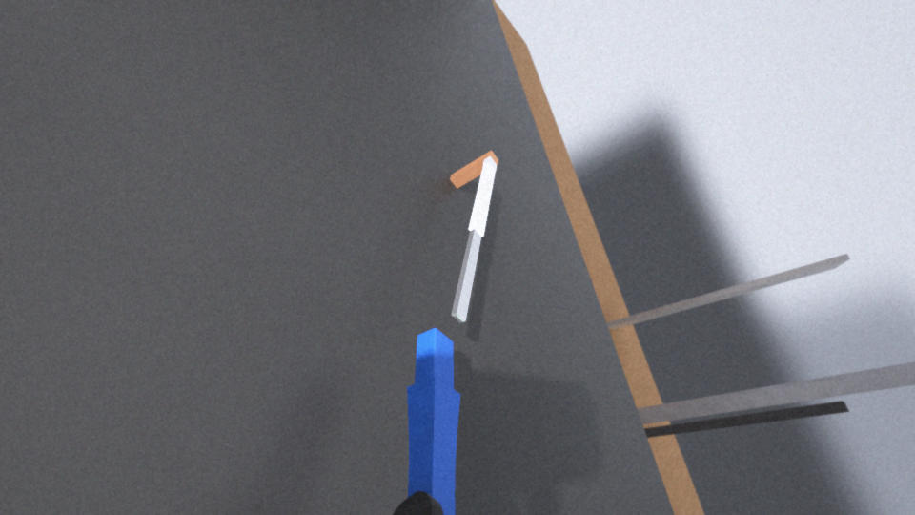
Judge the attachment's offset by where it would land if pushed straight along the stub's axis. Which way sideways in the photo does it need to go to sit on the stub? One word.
right

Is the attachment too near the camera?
Yes

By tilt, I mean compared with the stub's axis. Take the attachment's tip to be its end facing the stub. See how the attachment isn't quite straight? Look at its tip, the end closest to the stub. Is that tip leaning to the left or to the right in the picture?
Left
